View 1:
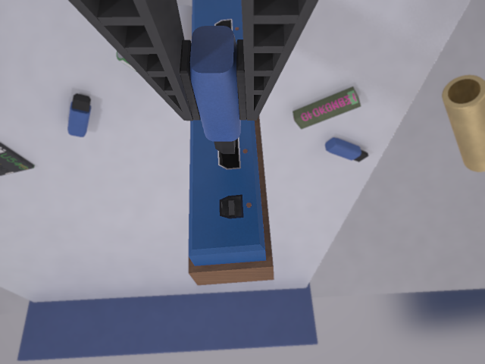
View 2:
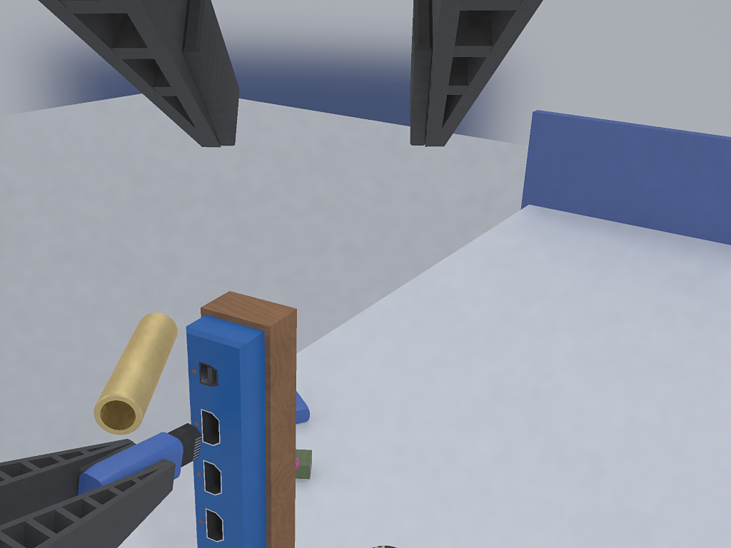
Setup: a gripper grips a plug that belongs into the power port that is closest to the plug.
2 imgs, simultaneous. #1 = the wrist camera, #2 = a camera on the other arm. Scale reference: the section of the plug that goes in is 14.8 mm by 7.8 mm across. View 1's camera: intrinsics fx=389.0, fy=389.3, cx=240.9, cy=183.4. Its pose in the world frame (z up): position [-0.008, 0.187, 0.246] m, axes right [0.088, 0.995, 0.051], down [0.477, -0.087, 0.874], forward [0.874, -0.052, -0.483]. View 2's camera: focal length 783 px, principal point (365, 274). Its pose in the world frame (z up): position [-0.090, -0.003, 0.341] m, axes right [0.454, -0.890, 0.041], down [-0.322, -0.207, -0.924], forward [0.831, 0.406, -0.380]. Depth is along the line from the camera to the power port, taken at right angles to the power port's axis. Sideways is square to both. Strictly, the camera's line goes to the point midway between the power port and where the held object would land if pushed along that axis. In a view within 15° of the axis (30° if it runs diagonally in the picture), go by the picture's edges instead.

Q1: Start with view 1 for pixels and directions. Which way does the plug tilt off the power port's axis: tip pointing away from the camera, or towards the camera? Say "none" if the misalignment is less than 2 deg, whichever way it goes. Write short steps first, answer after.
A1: If it were straight, the plug would be seen about 36° from end-on
It's seen about 27° from end-on
Its tail end leans 36 - 27 = 9° towards the camera, so its tip points away from the camera
So: away
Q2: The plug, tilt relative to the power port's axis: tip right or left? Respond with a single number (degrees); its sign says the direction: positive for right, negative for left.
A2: -2
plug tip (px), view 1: (225, 137)
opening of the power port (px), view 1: (228, 153)
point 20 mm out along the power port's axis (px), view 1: (222, 124)
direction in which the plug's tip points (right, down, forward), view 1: [0.03, 0.34, 0.94]
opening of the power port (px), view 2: (210, 428)
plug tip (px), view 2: (193, 442)
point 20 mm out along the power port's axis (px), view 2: (179, 453)
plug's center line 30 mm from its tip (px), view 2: (139, 470)
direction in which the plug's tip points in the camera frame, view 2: [0.49, -0.17, 0.86]
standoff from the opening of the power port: 11.4 mm
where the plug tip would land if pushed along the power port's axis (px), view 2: (210, 428)
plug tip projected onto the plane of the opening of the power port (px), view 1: (228, 152)
